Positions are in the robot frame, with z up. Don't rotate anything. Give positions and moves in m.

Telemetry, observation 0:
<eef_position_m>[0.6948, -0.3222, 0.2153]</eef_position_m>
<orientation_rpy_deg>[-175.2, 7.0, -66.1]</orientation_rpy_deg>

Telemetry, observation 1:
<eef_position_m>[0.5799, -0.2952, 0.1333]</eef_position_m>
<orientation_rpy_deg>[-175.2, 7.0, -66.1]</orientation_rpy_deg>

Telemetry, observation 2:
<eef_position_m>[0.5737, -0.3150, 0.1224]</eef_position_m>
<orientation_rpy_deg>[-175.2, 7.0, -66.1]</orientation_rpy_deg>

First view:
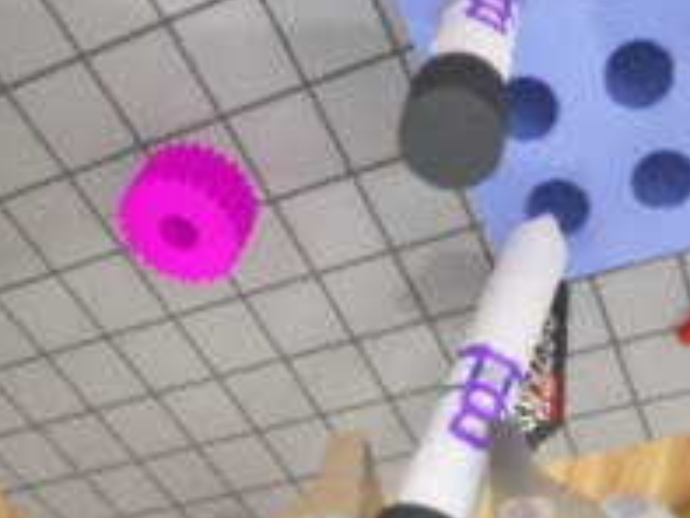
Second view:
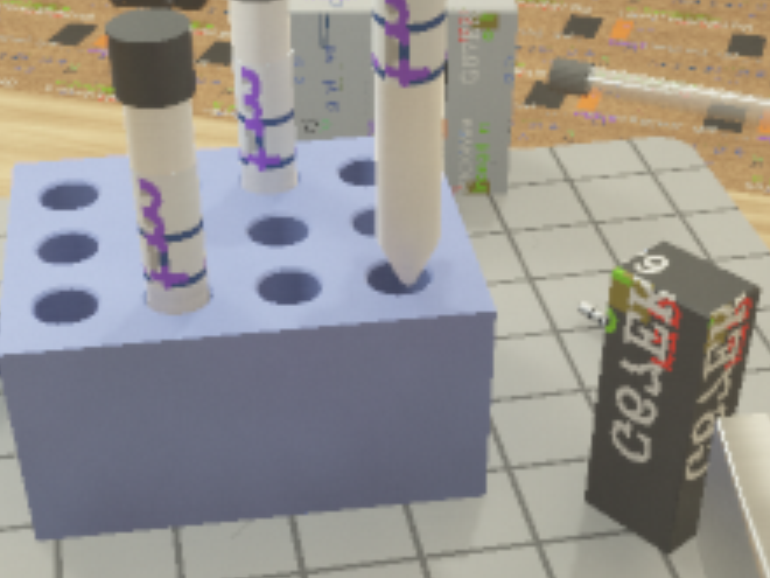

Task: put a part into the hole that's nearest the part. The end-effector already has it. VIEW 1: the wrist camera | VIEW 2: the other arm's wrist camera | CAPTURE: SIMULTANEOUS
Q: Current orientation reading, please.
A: [-175.2, 7.0, -66.1]
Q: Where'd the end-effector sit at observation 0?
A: [0.6948, -0.3222, 0.2153]
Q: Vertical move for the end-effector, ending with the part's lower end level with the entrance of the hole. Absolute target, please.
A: [0.5737, -0.3150, 0.1220]
